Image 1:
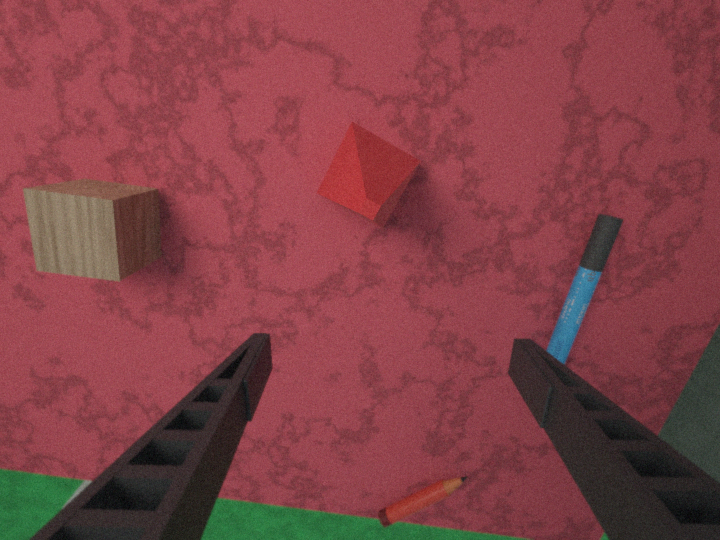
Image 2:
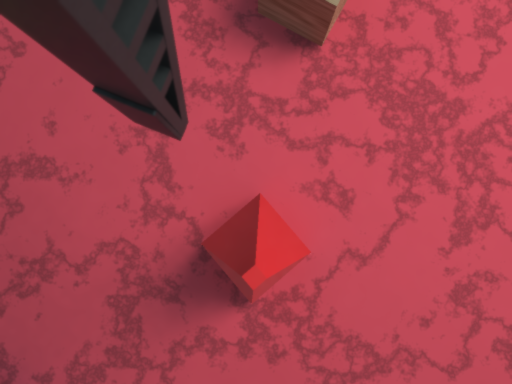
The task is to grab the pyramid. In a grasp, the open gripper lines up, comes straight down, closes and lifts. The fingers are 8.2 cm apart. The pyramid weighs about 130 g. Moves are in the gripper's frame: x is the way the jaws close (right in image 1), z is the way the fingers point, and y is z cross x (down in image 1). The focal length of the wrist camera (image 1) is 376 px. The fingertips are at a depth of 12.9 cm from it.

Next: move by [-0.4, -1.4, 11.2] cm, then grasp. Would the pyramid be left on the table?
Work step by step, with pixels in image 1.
Open fingertips: [307, 231] and [441, 234]
Their height above the table: 5.5 cm
Way in: clear.
The fingers overlap it by 0.8 cm from their tips.
They only catch its edge, so the first finger pushes it aside.
Answer: Yes

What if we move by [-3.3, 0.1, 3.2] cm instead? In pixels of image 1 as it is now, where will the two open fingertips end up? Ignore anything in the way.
[210, 310] and [403, 314]

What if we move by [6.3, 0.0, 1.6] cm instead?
[445, 332] and [661, 336]
